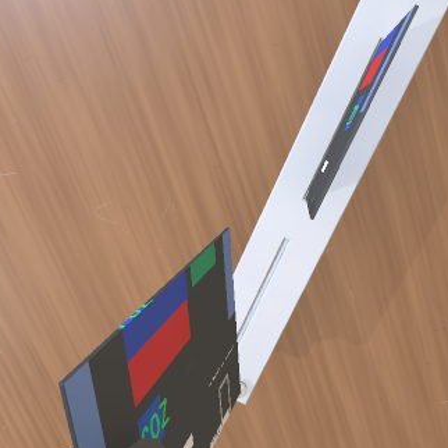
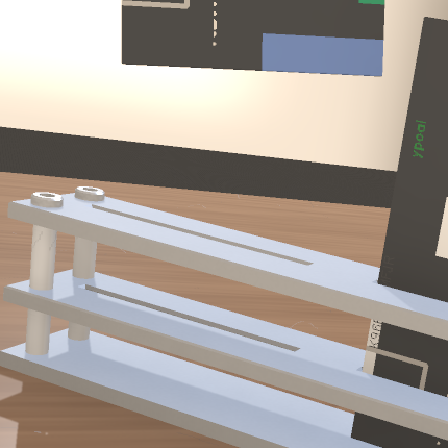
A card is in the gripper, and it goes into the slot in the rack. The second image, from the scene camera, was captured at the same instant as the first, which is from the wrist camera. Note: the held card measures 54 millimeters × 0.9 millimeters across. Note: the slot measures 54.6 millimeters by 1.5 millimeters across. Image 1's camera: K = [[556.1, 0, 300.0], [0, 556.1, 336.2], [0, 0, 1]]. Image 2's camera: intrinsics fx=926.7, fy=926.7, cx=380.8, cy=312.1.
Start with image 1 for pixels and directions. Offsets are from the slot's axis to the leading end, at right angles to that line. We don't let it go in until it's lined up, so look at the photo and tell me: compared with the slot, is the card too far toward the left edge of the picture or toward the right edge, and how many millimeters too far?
Toward the left edge, 6 mm
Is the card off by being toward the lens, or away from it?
Toward the lens, 7 mm.
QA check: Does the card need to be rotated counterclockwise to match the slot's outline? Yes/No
No
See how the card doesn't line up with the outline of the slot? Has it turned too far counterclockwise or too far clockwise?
counterclockwise
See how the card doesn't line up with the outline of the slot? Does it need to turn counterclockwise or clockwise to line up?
clockwise
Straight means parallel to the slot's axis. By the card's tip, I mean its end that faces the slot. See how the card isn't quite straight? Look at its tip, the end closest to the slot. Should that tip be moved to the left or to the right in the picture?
Left
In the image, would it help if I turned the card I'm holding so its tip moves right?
No
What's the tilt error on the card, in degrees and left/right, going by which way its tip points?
8° right
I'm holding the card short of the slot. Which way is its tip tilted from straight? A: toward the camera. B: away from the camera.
A
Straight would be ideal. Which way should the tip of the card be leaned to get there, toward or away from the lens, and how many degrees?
Away from the lens, 10°
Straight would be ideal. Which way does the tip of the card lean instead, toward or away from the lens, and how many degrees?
Toward the lens, 10°
